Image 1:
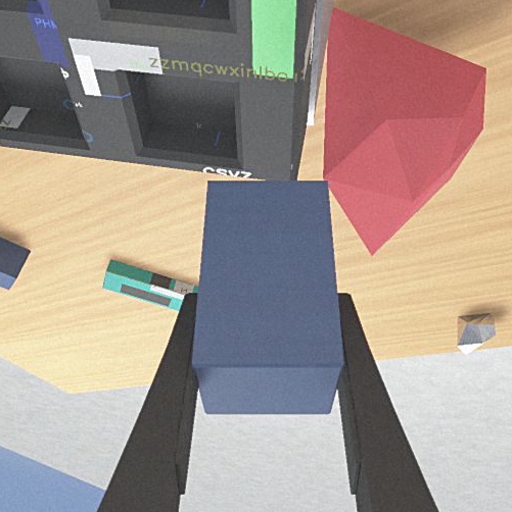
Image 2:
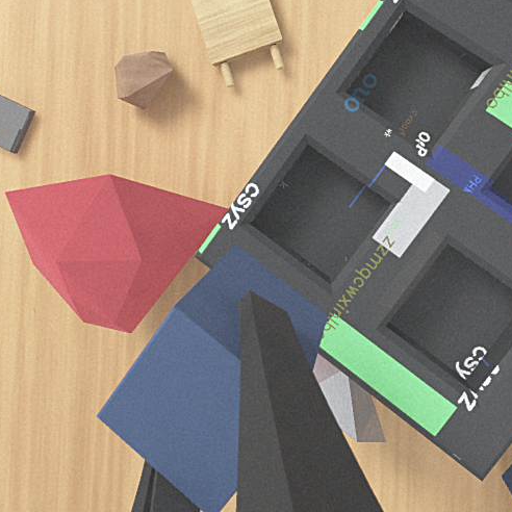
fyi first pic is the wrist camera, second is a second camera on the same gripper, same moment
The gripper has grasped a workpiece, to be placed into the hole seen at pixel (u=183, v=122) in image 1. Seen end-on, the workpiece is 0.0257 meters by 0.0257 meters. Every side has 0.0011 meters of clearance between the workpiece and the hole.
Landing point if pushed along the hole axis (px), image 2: (261, 294)
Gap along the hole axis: 27.0 mm
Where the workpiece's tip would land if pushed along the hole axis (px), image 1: (284, 133)
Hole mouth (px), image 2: (319, 214)
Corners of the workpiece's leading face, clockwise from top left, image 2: (237, 246), (325, 314), (263, 393), (180, 325)
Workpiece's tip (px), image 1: (267, 214)
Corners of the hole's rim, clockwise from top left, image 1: (122, 75), (231, 87), (236, 164), (141, 152)

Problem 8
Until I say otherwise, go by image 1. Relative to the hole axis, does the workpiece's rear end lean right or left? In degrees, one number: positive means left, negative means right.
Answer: -9

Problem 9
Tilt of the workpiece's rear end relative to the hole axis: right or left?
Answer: Right
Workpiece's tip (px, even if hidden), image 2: (250, 320)
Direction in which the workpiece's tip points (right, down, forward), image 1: [0.00, -0.78, 0.63]
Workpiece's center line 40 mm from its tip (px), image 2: (194, 411)
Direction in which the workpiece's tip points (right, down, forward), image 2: [0.28, -0.07, 0.96]
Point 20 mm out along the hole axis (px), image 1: (161, 178)

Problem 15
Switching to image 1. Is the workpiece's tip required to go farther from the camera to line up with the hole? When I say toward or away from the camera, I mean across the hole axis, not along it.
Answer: Yes

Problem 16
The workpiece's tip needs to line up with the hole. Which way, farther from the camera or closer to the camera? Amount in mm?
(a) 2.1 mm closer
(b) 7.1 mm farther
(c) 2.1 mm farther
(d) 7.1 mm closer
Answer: b

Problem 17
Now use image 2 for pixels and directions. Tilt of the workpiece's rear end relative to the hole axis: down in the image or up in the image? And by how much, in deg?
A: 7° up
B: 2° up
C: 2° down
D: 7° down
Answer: D
